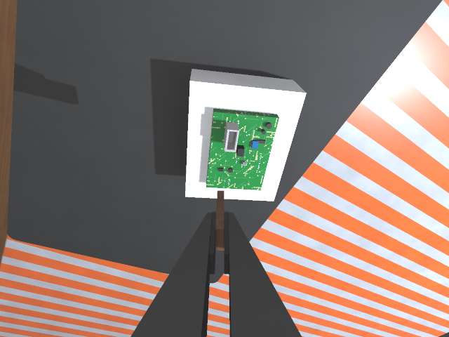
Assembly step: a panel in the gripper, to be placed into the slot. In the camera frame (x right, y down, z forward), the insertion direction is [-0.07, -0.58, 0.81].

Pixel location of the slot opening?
(231, 141)

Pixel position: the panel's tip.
(220, 200)

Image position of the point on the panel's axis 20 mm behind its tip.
(220, 218)

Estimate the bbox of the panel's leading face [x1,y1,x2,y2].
[217, 190, 224, 210]

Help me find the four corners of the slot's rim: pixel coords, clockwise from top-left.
(229, 131), (236, 132), (234, 150), (226, 149)

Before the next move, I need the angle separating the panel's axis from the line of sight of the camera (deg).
33 degrees

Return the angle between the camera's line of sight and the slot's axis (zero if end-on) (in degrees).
28 degrees

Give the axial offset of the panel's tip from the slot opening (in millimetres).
74 mm

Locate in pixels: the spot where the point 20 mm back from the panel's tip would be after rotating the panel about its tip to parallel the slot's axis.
(222, 222)

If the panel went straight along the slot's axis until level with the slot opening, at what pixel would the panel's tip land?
(216, 147)

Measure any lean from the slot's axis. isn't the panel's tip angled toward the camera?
no

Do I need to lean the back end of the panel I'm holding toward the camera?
No.

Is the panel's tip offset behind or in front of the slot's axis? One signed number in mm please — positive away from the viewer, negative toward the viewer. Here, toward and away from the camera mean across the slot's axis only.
4

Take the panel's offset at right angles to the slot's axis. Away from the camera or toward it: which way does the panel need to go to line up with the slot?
toward

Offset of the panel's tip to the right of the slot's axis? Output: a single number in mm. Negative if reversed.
-14

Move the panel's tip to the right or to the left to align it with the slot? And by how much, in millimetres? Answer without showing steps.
Right, 14 mm

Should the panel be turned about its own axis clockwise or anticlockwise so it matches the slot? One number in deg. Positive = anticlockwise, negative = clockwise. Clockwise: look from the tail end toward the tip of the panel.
-7
